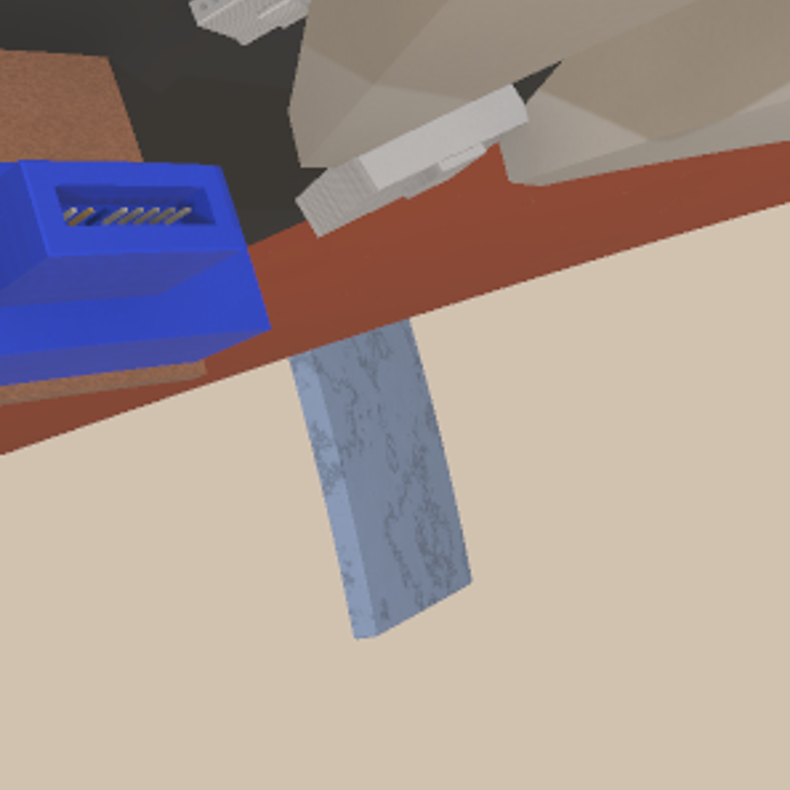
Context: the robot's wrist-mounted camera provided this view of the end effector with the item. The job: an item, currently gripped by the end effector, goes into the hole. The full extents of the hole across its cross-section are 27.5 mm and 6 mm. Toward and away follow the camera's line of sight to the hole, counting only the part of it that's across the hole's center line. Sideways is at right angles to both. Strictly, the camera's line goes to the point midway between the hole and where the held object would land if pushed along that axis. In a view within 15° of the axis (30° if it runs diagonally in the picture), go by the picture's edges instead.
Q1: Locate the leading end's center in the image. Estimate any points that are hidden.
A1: x=380, y=183
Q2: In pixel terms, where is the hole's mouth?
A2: x=139, y=205
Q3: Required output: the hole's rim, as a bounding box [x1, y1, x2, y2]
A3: [53, 185, 216, 226]
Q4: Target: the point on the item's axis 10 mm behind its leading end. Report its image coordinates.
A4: x=417, y=153
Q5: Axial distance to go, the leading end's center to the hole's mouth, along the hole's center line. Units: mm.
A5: 28.0 mm
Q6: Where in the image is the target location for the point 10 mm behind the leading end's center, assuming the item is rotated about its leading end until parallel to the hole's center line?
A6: x=437, y=154
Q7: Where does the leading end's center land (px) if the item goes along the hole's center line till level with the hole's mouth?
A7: x=243, y=254
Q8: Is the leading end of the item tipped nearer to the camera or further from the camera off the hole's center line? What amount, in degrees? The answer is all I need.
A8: 19° further
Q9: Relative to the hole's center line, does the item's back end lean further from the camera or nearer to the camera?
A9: nearer
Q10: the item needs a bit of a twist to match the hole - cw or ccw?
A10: cw
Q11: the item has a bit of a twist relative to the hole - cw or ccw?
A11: ccw
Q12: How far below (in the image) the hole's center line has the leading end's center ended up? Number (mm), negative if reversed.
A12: +13.8
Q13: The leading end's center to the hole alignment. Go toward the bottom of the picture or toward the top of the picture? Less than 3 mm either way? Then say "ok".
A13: up
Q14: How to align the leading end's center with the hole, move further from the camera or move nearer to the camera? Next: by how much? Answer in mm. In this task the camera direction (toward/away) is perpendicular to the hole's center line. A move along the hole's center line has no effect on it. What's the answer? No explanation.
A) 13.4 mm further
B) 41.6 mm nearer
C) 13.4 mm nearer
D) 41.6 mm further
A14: C
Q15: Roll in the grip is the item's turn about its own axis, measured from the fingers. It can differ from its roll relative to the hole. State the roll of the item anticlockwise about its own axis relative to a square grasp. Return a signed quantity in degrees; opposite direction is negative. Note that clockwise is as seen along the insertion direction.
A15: +24
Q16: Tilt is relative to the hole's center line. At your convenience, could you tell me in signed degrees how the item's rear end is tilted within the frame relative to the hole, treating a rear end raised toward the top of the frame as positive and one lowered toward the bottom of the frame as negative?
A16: +8°
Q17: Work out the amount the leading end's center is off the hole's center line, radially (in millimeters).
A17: 19.2
